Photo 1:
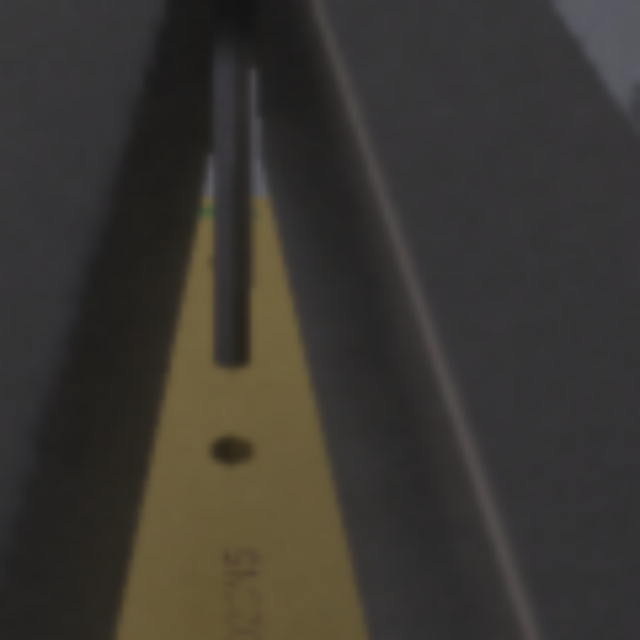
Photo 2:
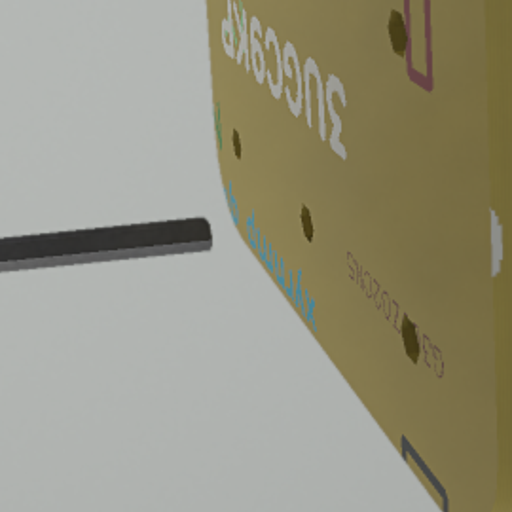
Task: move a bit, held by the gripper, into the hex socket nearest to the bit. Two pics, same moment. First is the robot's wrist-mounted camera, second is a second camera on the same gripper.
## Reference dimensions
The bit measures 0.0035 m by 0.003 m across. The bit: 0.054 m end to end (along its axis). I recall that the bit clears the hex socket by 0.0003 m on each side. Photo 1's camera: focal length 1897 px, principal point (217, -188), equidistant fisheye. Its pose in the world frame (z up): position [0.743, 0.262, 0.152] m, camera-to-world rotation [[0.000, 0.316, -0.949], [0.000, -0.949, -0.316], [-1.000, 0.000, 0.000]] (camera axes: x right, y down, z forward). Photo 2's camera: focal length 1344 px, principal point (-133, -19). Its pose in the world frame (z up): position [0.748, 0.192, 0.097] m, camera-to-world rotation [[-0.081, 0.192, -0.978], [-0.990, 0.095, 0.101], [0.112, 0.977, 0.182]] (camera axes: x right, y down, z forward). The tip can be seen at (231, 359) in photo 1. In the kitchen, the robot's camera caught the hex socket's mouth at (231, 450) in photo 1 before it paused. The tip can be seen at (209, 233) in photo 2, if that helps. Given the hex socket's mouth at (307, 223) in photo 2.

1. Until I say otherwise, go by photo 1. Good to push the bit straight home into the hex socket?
Yes. It's lined up and straight, so push it straight in.
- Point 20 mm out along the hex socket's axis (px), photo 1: (232, 259)
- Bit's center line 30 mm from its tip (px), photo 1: (233, 34)
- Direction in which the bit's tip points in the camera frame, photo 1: [0.00, 0.92, 0.39]
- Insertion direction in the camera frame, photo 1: [0.00, 0.92, 0.39]
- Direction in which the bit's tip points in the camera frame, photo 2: [0.99, -0.11, -0.03]
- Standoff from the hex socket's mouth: 0.99 cm
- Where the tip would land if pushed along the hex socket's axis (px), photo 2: (307, 223)
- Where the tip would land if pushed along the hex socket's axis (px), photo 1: (231, 450)
